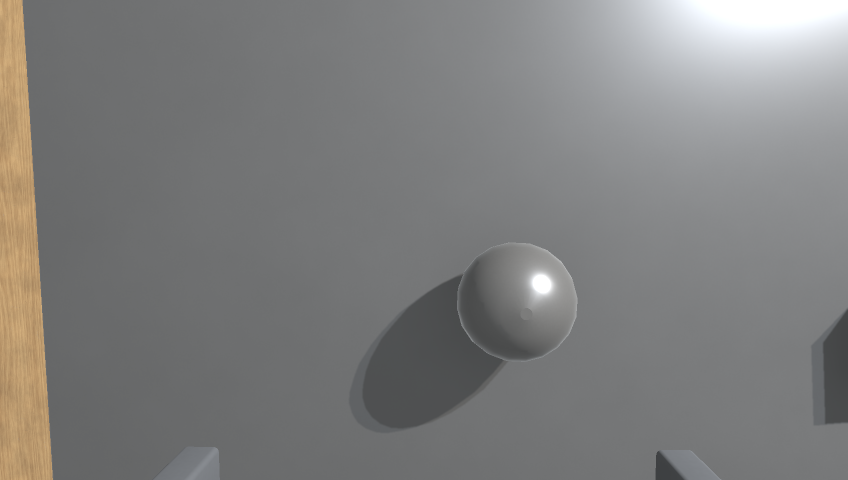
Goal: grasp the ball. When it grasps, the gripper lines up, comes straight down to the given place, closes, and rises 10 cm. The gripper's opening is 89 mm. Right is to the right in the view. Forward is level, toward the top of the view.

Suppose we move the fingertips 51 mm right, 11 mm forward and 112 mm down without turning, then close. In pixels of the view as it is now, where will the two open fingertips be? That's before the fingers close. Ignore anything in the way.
[451, 305] and [664, 305]

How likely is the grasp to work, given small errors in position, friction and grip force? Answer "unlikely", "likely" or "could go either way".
could go either way
